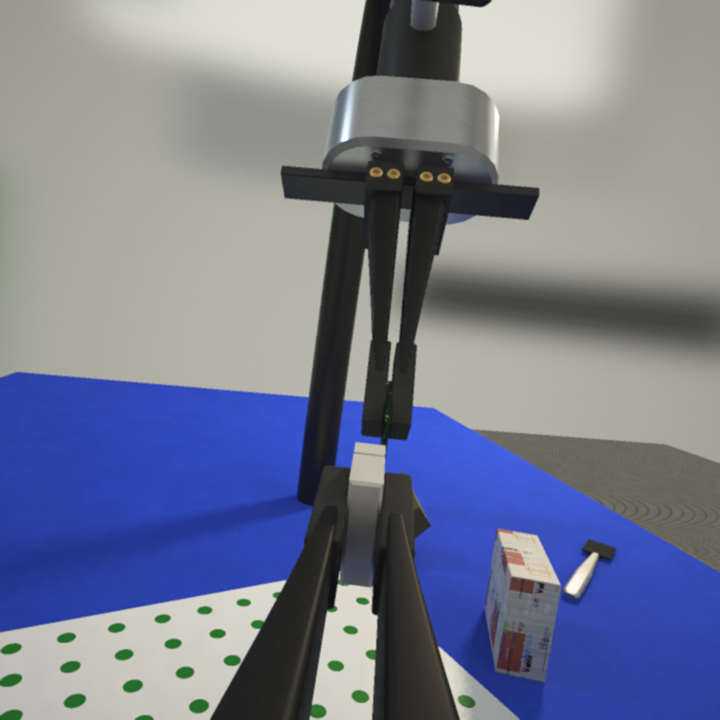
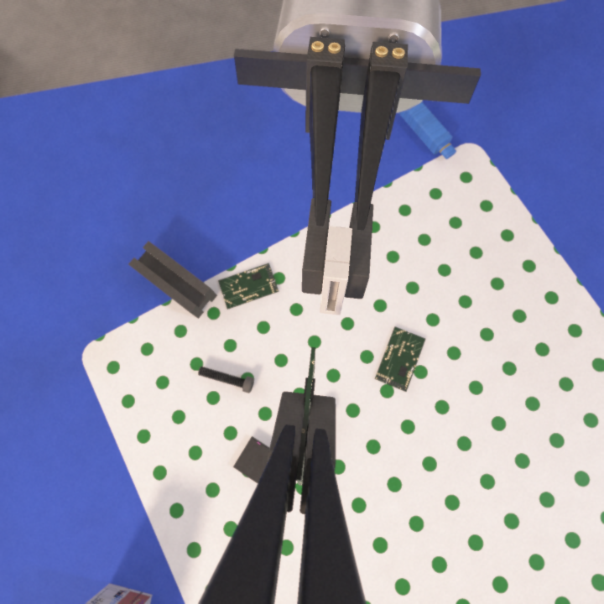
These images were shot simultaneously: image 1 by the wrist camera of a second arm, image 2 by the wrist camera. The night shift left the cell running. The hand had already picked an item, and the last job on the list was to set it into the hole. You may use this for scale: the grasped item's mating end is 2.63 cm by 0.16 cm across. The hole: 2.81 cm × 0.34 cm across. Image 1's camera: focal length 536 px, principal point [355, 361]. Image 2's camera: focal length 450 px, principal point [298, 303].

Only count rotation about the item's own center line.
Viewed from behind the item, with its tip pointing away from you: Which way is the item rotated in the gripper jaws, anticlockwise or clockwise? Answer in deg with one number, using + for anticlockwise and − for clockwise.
2

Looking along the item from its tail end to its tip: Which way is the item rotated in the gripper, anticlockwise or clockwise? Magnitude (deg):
Anticlockwise, 2 deg

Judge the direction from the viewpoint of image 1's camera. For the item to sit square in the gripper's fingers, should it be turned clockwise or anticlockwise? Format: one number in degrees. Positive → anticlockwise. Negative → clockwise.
2
